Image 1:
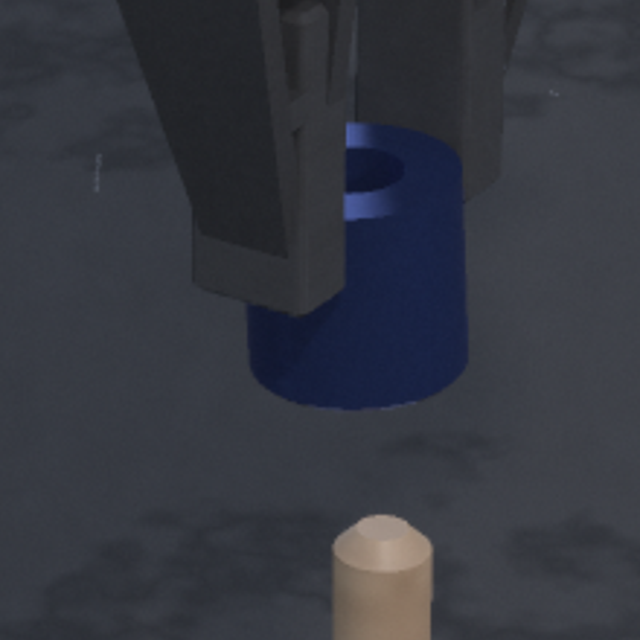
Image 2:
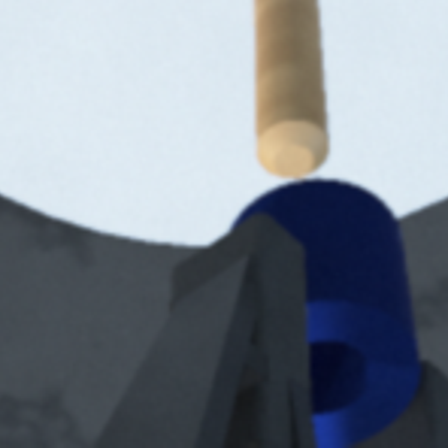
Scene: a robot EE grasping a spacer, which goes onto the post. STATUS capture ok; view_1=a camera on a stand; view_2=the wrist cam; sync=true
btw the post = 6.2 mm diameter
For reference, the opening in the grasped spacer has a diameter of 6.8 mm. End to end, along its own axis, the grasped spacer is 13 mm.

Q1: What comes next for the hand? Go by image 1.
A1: Swing the spacer's back end 3 degrees to the right, pivoting on its leading end. Shift the spacer 2 mm to the right and 1 mm nearer to the camera. Then push it straight on.
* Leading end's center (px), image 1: [358, 362]
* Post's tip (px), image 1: [382, 527]
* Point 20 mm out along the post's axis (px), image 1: [385, 244]
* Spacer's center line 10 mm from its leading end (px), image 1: [352, 219]
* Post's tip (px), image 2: [293, 161]
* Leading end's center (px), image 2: [313, 247]
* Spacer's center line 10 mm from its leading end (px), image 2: [320, 342]
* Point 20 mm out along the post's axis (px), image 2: [301, 345]
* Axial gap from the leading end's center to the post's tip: 11 mm
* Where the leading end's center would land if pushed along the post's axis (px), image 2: [308, 149]
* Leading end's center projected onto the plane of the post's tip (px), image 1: [357, 521]

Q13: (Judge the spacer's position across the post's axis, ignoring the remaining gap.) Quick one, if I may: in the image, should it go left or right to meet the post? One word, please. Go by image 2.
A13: left

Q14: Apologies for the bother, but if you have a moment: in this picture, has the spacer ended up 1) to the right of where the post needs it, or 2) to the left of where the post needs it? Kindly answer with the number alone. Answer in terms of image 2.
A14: 1

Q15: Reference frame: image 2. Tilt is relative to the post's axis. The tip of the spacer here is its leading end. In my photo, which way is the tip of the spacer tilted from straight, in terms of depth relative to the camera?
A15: Away from the camera

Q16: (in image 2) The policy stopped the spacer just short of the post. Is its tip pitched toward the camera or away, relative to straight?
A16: Its tip is pitched away from the camera.
